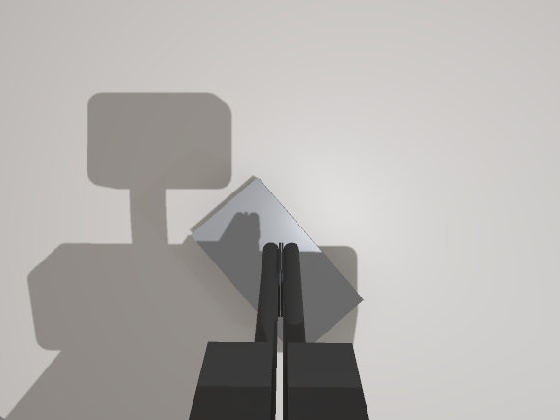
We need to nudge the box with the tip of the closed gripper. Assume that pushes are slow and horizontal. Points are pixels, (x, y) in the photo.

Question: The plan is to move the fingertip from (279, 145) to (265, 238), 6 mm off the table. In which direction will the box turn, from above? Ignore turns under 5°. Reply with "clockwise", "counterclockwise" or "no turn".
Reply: counterclockwise
